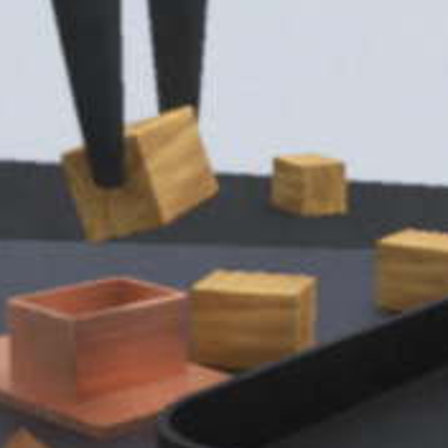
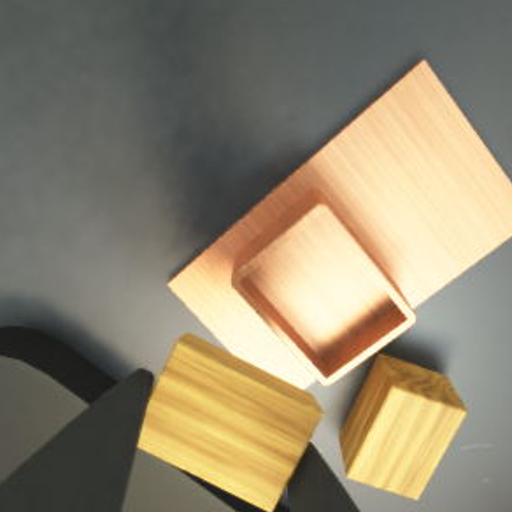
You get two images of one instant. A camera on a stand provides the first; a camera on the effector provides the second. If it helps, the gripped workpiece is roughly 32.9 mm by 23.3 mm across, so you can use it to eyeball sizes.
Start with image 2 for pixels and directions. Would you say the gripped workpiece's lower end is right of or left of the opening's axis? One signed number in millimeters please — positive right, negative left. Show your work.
Leading end at (228, 406), opening at (324, 300)
Gap along the axis ≈ 27.6 mm
Pushed straight in, it lands at (233, 359)
Its miss has a component of 93.7 px left
Scale that way ≈ 3.73 px/mm
Offset = 93.7 / 3.73 = 25.1 mm
Answer: -25.1
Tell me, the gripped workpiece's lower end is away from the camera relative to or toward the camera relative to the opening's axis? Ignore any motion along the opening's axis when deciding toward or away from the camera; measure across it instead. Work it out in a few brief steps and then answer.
Image 2: leading end at (228, 406), opening at (324, 300)
Image 1: leading end at (156, 216), opening at (98, 296)
Let g be the gap along the axis, d the offset away from image 2's camera, and s the offset to the right in image 2
s ≈ -25.2 mm
In image 2 it looks 18.3 mm out along the axis: 0.33 g + 0.92 d + 0.2 s = 18.3
In image 1 it looks 20.9 mm out along the axis: 0.97 g + 0.24 s = 20.9
Solving: g = 27.8 mm, d = 15.4 mm
Answer: Away
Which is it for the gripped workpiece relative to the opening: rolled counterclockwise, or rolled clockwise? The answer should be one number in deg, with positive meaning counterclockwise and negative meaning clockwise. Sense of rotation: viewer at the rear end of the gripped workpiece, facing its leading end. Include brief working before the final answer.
Across its leading end, its midline runs from (168, 376) to (287, 436)
Matched to the opening, that would run from (183, 355) to (271, 456)
So it's rolled about 23° counterclockwise
Answer: 23
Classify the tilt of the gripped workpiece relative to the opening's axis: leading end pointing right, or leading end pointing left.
Left
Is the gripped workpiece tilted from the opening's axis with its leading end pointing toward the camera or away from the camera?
Away
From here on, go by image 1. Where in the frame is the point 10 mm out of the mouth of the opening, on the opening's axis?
(97, 262)
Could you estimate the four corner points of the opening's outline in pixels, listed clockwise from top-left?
(15, 299), (119, 278), (179, 293), (74, 316)
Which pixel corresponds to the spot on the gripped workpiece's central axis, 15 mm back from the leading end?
(138, 163)
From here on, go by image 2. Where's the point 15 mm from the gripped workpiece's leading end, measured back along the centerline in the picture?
(226, 418)
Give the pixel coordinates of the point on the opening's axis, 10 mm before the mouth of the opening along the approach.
(327, 313)
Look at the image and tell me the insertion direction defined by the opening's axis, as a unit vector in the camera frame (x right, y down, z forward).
[0.06, -0.42, 0.91]
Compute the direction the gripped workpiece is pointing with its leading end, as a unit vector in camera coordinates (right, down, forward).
[0.04, -0.12, 0.99]
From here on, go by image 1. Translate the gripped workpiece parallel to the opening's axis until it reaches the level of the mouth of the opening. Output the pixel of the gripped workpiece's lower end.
(157, 316)
